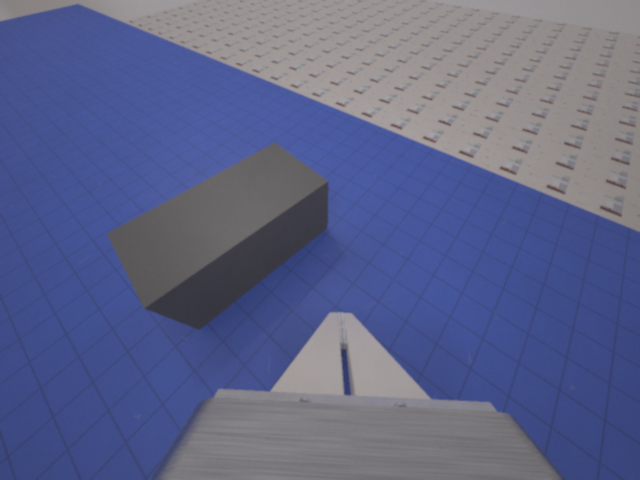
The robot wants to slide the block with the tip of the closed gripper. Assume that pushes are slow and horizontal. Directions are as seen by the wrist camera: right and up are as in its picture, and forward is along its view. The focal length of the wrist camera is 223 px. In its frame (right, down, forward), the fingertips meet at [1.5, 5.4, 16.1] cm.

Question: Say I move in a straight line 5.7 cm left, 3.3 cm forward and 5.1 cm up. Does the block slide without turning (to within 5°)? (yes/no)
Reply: no

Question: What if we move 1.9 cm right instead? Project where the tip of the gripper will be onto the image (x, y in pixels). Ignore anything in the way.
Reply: [367, 315]
